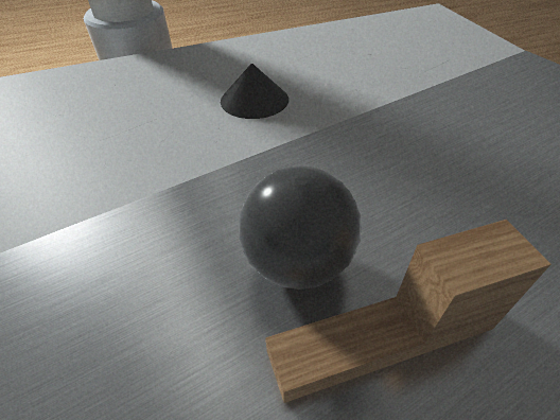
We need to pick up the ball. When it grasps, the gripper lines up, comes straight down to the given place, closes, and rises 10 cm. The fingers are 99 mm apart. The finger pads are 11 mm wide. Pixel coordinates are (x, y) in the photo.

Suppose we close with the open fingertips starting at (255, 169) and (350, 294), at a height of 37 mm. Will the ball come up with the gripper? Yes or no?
Yes
